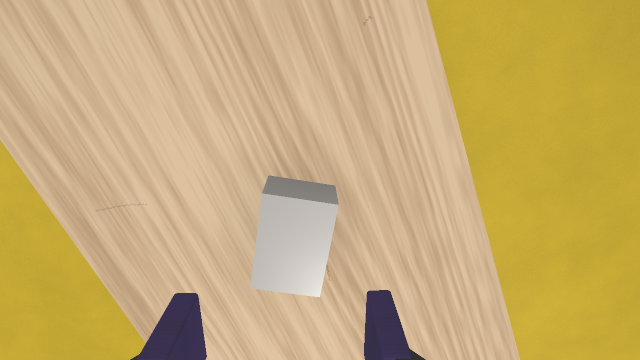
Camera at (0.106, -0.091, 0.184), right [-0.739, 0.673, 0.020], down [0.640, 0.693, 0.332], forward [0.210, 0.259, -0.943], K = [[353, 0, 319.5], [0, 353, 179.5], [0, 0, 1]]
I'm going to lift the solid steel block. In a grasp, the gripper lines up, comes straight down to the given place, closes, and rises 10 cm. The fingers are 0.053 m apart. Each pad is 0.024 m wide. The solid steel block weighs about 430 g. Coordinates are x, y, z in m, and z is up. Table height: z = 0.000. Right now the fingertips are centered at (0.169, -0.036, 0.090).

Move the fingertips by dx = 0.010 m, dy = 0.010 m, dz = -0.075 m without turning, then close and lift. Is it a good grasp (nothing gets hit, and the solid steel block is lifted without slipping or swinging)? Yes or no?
Yes

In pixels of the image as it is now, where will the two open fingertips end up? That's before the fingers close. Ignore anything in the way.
(244, 246) and (342, 245)

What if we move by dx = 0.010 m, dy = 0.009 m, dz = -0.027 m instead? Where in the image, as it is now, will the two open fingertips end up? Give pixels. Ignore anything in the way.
(224, 304) and (352, 302)
